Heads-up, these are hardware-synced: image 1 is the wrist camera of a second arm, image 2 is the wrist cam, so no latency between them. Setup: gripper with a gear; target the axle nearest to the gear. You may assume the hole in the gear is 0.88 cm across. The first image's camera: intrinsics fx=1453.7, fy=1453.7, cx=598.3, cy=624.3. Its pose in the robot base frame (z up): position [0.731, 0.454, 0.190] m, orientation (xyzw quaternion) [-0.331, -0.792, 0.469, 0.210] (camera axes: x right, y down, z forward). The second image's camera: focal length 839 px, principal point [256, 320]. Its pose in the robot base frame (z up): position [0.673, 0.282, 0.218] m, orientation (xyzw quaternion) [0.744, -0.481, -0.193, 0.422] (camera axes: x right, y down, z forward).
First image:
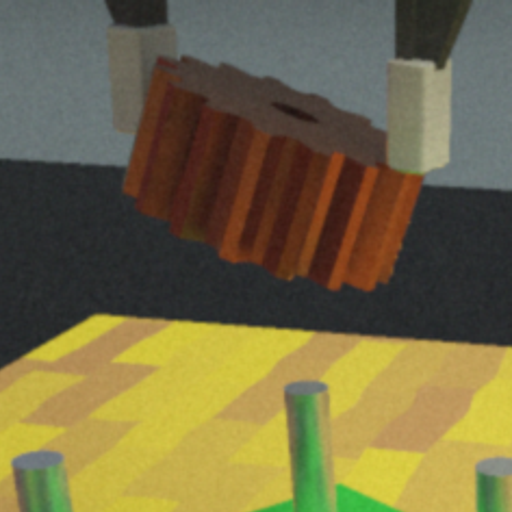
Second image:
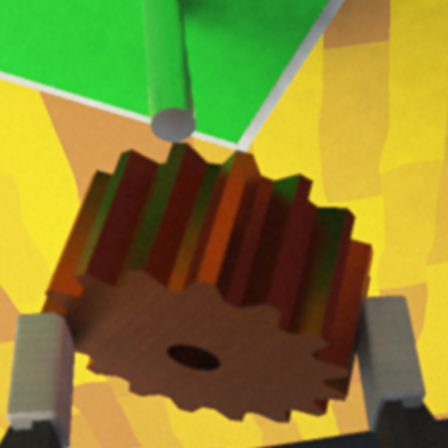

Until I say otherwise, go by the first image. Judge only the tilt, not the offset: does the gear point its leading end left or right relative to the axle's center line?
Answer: left
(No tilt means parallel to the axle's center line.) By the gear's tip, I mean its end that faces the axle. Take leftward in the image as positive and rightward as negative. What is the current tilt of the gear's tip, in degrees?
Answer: 21°
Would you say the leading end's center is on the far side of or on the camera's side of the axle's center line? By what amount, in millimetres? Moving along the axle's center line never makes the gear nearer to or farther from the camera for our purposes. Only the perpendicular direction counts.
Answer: 3.9 mm to the far side
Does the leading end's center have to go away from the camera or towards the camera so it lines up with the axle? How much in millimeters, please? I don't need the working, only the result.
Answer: 3.9 mm towards
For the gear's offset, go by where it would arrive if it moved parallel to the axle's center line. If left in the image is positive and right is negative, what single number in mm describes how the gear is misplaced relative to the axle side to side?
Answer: +6.1 mm
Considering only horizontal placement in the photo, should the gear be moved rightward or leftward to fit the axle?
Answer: It should be moved rightward.
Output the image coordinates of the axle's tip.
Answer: [306, 387]
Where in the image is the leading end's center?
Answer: [259, 230]
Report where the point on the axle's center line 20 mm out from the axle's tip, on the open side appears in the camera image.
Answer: [298, 282]
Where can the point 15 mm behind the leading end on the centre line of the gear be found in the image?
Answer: [283, 150]
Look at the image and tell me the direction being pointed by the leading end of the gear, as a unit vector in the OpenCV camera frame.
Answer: [-0.38, 0.83, 0.42]
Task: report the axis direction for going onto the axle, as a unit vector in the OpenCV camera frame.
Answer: [-0.02, 0.88, 0.47]
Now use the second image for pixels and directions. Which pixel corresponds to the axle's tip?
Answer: [173, 125]
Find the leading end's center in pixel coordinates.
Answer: [227, 241]
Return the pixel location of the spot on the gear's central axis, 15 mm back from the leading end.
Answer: [205, 319]
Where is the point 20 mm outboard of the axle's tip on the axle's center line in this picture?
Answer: [180, 204]
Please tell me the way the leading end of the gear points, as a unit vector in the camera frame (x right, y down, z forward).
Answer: [0.22, -0.86, 0.45]
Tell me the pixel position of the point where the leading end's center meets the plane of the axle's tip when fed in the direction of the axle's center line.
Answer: [212, 124]
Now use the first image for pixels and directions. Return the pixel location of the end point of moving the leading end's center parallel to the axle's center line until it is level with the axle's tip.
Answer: [273, 382]
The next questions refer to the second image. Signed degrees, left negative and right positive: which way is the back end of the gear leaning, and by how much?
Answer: -20°
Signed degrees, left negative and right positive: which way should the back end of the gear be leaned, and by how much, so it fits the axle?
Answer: +20°
